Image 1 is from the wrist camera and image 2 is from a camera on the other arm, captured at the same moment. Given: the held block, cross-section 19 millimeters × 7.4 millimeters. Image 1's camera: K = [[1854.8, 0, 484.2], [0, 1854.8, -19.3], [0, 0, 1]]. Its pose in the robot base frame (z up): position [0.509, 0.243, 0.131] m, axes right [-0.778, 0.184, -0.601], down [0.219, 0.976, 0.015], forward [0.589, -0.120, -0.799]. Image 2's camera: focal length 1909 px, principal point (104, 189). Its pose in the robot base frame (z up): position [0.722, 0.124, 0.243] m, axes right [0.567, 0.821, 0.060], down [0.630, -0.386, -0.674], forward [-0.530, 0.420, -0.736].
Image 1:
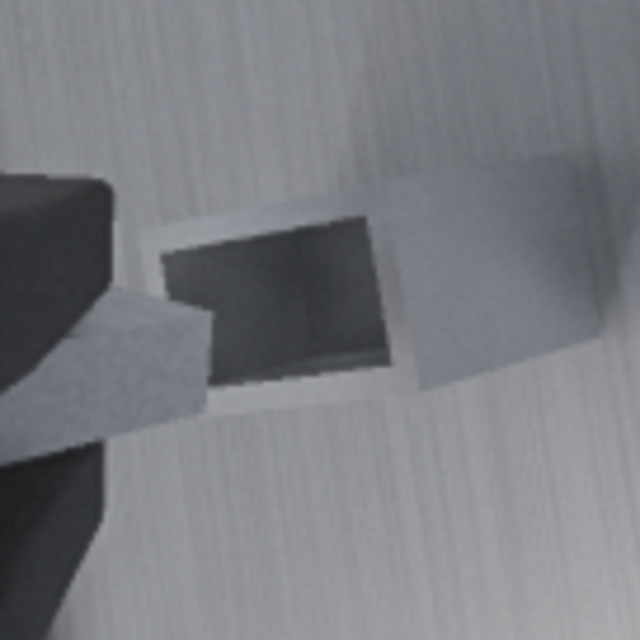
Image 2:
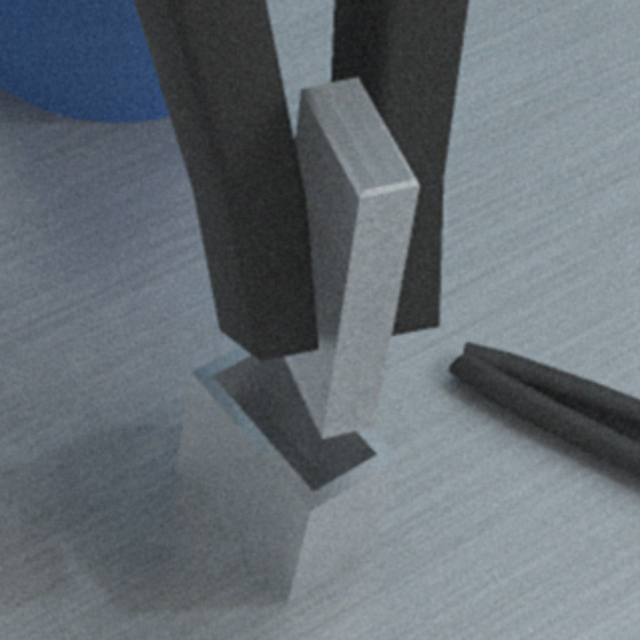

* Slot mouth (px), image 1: (270, 306)
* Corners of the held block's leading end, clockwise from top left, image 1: (42, 272), (212, 317), (205, 402), (36, 351)
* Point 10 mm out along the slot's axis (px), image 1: (177, 327)
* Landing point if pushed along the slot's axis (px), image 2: (309, 433)
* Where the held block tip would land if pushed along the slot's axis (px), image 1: (237, 309)
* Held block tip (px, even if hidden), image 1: (121, 335)
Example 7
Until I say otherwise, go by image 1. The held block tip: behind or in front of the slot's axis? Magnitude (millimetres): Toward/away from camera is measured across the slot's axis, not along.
Behind, 4 mm
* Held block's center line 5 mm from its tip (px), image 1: (71, 344)
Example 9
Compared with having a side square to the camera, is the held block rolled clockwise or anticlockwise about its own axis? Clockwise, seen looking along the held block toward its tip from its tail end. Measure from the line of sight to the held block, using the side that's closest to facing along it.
Clockwise
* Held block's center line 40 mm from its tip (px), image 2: (353, 172)
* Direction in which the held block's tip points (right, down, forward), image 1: [0.57, 0.02, 0.82]
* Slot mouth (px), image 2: (293, 414)
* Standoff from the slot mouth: 12 mm
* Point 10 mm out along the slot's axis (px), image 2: (303, 371)
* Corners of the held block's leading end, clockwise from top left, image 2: (277, 336), (319, 326), (368, 426), (324, 437)
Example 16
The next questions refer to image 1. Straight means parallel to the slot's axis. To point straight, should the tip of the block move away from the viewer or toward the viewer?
toward
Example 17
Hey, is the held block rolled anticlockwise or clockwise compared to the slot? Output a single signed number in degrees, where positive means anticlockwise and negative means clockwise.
-18
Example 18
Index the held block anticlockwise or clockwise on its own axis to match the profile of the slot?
Anticlockwise
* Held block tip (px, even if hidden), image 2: (321, 380)
